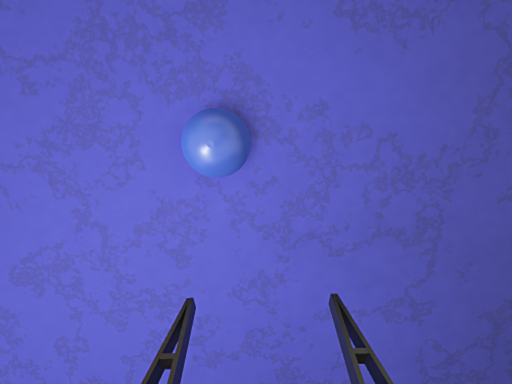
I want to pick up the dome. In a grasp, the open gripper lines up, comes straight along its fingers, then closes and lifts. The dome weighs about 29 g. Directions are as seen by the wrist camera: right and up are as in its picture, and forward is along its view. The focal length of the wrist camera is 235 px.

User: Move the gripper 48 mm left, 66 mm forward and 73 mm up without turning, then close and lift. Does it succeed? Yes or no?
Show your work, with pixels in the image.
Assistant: Open fingertips: [157, 175] and [245, 172]
Their height above the table: 10 mm
Way in: clear.
The fingers overlap it by 7 mm from their tips.
They only catch its edge, so the first finger pushes it aside.
Answer: No

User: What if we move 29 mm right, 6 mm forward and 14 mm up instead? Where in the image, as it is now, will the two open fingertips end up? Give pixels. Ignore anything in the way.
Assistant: [249, 272] and [378, 268]

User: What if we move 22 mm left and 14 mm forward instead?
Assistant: [164, 291] and [285, 287]
